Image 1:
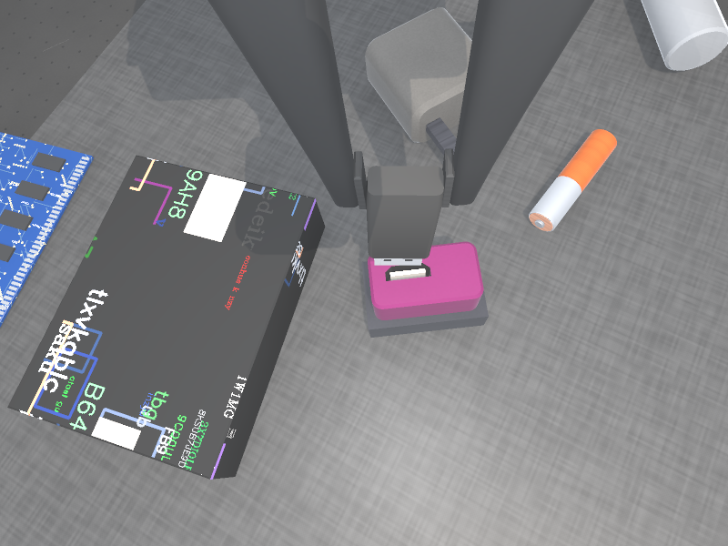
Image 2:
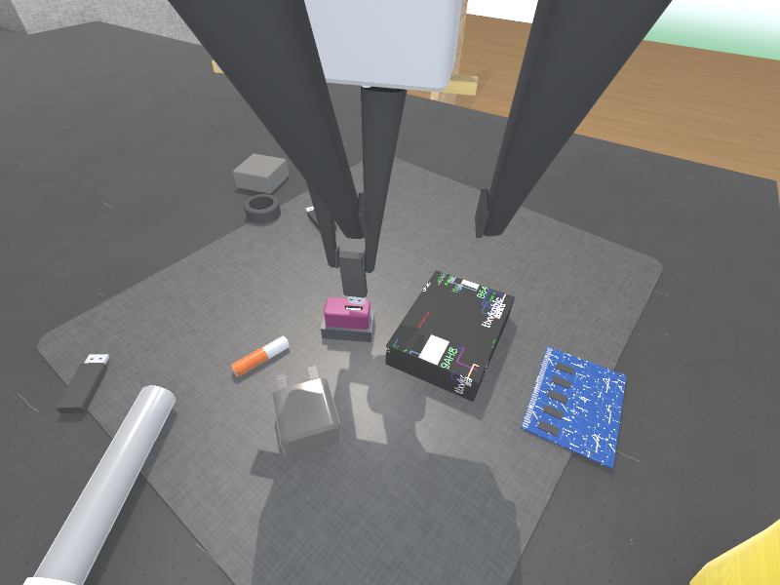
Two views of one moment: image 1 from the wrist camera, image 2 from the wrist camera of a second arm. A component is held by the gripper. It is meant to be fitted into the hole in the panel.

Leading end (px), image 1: (397, 258)
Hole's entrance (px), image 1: (407, 271)
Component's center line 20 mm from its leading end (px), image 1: (400, 230)
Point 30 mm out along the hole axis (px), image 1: (407, 232)
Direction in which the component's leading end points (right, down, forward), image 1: [0.02, 0.34, 0.94]
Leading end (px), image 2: (356, 302)
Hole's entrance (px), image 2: (353, 308)
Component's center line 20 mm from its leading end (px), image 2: (354, 282)
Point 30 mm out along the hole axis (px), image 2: (352, 279)
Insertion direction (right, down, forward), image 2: [-0.02, 0.72, 0.70]
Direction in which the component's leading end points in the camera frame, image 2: [0.03, 0.72, 0.69]
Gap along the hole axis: 8.5 mm
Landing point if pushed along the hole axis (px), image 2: (357, 309)
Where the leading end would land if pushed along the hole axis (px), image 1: (398, 268)
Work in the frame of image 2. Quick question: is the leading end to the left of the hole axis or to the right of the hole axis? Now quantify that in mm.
2.6 mm right
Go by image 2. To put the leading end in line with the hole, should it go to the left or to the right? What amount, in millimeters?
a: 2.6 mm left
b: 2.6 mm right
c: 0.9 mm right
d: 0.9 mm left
a
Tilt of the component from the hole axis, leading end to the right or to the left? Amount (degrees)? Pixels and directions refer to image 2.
3° right
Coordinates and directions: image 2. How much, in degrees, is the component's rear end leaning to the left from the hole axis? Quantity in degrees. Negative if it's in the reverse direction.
+3
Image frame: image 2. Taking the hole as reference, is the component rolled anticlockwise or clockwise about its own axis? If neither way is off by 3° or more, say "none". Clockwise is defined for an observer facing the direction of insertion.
Clockwise
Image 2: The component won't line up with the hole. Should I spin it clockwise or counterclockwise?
Spin it 6° counterclockwise.
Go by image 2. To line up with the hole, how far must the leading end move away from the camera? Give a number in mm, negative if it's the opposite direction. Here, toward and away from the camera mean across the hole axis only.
+1.9
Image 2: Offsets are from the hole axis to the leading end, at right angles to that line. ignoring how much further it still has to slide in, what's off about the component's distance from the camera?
it's too close
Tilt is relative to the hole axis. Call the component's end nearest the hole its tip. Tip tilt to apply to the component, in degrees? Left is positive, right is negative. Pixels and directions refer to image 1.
-3°
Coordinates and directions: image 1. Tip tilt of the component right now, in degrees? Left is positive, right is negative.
+3°
